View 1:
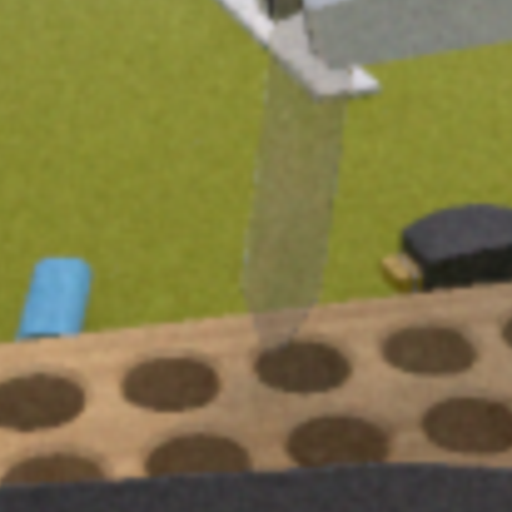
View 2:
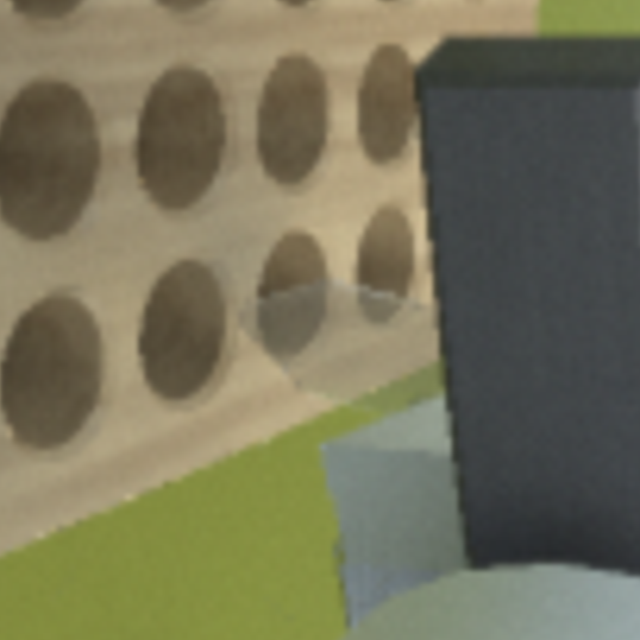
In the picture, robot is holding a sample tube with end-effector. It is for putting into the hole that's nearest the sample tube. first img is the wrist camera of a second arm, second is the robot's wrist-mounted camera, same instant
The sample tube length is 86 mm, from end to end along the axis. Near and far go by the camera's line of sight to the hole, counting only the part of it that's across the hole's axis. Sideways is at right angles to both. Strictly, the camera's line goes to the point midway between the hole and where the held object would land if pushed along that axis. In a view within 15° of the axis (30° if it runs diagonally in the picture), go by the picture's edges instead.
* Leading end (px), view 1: (272, 351)
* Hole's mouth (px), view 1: (303, 361)
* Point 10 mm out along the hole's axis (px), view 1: (305, 306)
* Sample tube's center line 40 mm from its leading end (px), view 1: (304, 112)
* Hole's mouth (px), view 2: (191, 332)
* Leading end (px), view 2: (247, 315)
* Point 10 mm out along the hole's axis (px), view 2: (265, 349)
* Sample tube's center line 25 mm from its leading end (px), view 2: (430, 367)
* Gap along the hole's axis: 3.6 mm
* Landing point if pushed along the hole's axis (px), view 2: (221, 309)
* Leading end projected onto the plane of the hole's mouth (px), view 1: (271, 370)

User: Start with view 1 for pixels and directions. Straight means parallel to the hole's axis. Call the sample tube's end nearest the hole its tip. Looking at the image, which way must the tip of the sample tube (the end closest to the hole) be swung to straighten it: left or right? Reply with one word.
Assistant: right

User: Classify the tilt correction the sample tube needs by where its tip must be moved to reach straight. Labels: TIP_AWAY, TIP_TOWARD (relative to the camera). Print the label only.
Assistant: TIP_AWAY

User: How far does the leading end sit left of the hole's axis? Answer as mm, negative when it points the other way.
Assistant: 4.8

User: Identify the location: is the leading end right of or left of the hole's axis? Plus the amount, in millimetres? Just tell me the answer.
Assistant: Left, 4.8 mm

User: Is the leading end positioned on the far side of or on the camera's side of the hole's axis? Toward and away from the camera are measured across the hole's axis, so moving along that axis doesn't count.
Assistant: Camera's side

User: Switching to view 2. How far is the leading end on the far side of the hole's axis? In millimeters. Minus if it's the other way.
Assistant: 4.6

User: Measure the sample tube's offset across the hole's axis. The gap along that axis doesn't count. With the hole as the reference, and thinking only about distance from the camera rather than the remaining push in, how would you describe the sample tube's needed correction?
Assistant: Closer to the camera
